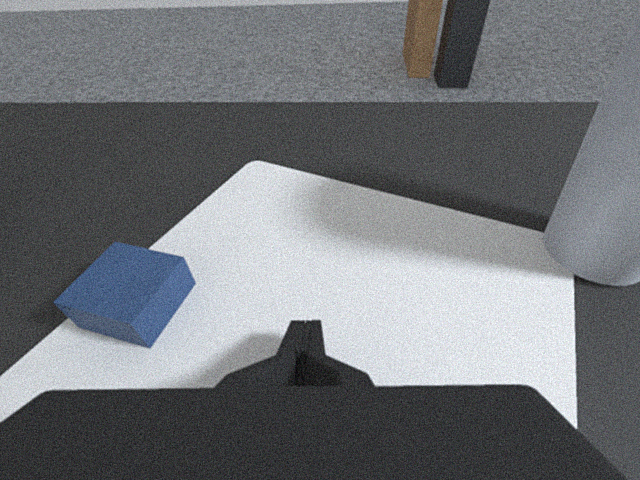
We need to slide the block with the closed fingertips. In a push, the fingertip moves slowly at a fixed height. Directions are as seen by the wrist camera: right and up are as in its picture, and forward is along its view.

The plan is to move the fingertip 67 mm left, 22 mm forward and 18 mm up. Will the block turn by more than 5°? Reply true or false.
true

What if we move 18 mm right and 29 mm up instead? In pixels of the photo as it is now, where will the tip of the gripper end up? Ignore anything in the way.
(352, 262)

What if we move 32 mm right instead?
(386, 336)
